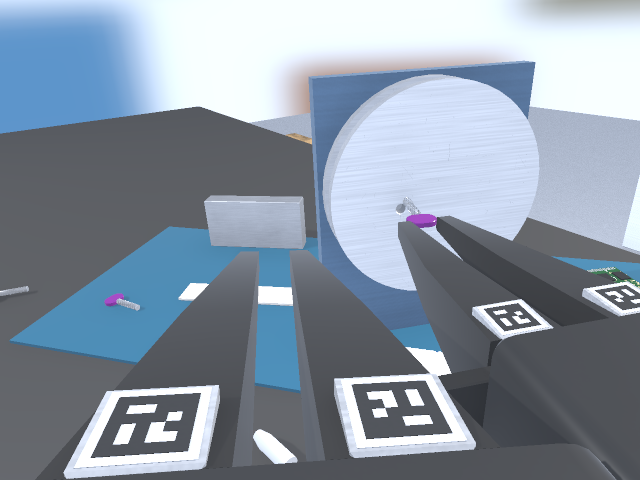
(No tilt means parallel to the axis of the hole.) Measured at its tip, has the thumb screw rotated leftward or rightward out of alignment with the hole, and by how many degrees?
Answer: Rightward, 5°
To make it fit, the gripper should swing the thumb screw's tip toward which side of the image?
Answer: Left
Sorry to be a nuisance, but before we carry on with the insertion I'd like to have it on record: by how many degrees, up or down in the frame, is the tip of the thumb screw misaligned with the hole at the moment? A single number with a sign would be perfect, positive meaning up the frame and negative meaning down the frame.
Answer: +2°
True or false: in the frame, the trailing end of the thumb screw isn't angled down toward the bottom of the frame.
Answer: False
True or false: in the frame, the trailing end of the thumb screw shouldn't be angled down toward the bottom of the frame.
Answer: True
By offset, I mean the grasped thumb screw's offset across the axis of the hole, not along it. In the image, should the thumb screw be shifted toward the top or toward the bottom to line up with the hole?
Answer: Toward the bottom
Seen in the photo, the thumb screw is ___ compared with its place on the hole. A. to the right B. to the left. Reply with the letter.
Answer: A
